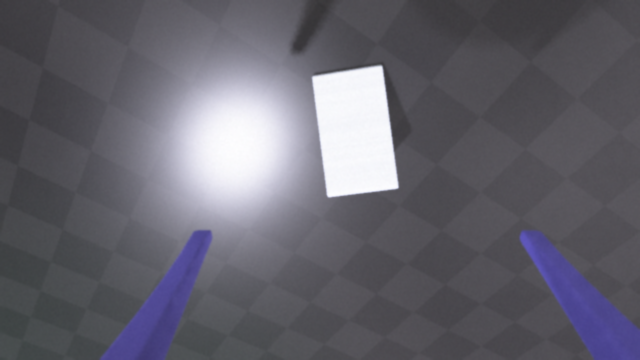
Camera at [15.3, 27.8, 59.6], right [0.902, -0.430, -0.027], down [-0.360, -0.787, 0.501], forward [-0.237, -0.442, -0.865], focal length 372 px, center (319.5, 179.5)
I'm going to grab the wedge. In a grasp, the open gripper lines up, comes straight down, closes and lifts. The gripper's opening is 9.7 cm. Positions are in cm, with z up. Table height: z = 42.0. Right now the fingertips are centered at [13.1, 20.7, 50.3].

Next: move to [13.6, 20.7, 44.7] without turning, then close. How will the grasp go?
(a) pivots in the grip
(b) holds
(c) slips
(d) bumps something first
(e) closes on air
e

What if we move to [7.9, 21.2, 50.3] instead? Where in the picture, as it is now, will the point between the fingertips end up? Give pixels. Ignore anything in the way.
[214, 273]

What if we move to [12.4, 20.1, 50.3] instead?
[349, 253]

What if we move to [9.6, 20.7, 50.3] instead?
[267, 268]

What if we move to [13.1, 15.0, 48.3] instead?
[410, 299]

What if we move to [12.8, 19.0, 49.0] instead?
[369, 248]

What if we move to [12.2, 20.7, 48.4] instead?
[337, 209]

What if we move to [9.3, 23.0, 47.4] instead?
[242, 174]

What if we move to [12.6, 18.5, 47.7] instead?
[368, 236]
